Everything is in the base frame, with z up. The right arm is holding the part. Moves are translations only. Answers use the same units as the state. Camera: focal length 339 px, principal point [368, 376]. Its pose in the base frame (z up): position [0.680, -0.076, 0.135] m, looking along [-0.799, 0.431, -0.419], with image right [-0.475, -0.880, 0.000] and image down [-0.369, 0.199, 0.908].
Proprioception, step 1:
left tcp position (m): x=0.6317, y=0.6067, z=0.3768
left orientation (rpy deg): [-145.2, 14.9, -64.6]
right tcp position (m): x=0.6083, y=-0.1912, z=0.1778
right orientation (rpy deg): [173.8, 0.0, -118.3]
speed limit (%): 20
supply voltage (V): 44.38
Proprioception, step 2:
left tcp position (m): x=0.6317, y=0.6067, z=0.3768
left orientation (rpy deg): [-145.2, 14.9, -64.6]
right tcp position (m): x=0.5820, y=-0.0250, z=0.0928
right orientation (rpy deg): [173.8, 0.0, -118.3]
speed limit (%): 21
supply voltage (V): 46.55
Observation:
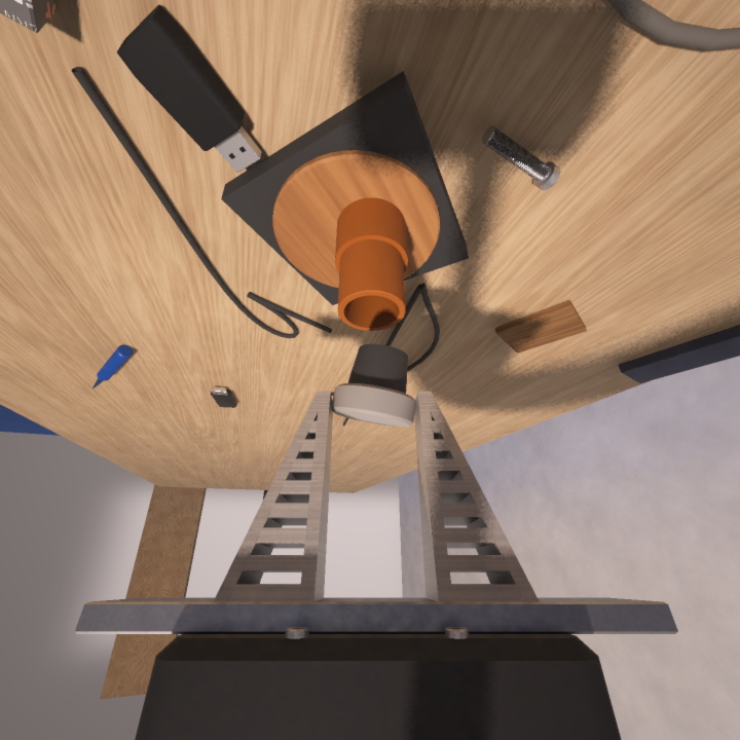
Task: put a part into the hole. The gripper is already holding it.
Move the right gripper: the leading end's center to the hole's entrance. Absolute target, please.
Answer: x=0.5842, y=-0.0215, z=0.0755

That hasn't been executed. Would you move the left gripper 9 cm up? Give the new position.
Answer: x=0.6317, y=0.6067, z=0.4668
